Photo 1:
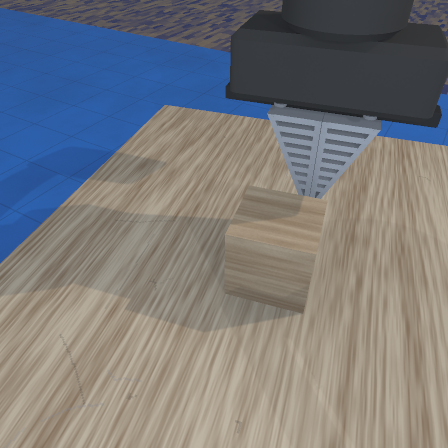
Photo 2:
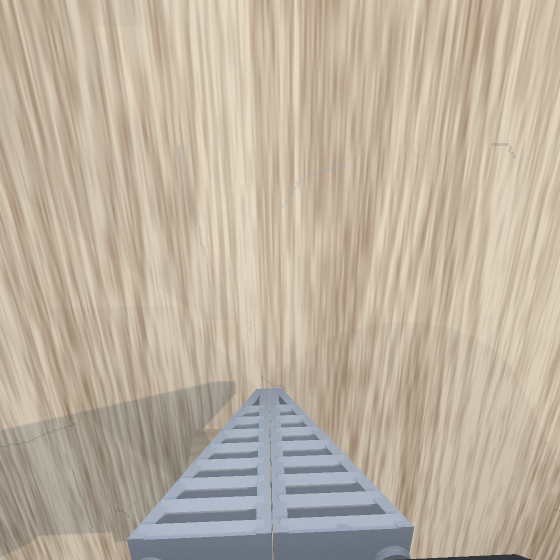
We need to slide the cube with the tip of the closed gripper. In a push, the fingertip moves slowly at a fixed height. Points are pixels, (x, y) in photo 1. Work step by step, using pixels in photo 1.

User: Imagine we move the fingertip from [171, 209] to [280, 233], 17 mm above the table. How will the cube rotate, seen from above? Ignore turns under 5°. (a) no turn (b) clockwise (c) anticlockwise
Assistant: Center of mass: [275, 247]
Looking along the push, its line passes 9 mm left of the center of mass.
Pushing on the left turns it clockwise.
Answer: b
